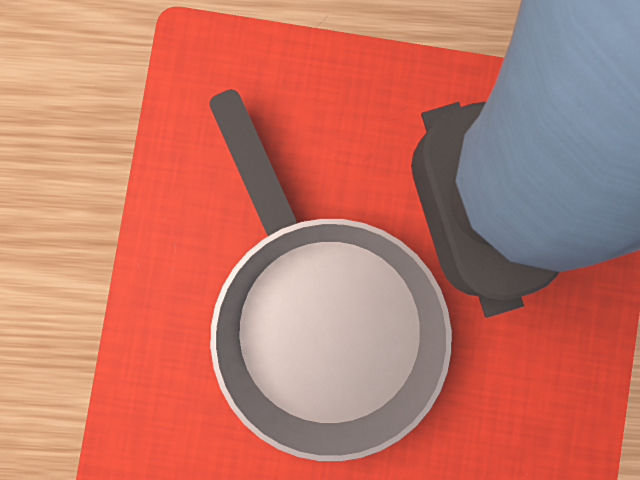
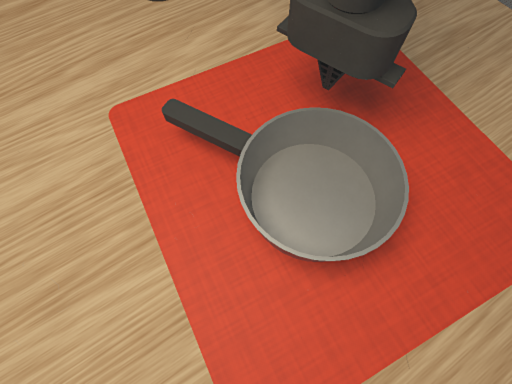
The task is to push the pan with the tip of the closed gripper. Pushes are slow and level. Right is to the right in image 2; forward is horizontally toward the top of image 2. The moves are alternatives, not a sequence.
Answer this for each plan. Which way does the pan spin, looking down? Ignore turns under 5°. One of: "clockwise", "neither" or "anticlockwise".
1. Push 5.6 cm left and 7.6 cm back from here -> anticlockwise
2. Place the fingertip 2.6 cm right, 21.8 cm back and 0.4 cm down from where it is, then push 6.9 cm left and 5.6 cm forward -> clockwise
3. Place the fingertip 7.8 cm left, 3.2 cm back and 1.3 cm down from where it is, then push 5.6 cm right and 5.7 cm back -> clockwise
